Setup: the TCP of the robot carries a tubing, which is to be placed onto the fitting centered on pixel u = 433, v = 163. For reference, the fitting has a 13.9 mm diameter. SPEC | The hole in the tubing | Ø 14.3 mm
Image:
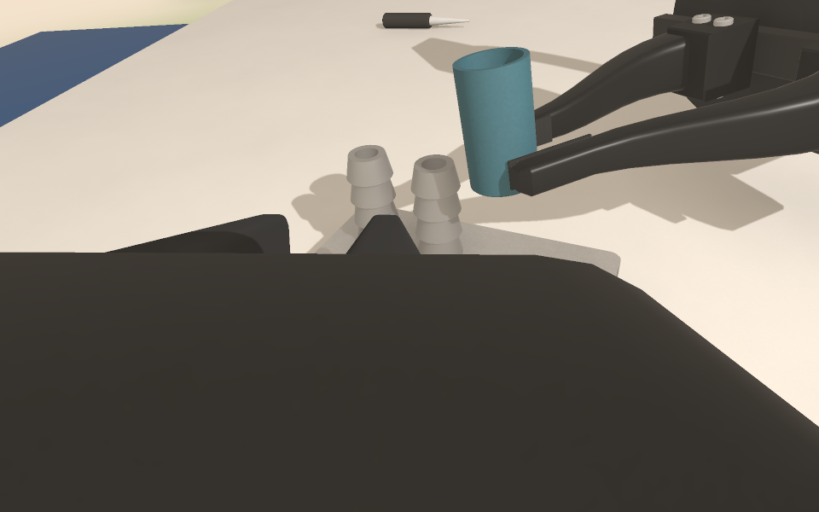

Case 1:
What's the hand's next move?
Tilt the tubing's tail end 6° right and 3° toward the camera, pivoting on its bottom. Move the tubing 17.8 mm left and 13.1 mm away from the camera. Then guide it straight on.
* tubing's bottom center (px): (504, 181)
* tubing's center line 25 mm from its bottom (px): (492, 79)
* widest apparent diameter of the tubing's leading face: 69 px
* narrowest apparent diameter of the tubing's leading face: 30 px
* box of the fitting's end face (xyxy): [414, 154, 453, 173]
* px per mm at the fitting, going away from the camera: 1.7
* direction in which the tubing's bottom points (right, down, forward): [0.20, 0.82, 0.54]
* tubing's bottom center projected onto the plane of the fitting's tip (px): (504, 185)
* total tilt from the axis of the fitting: 7°
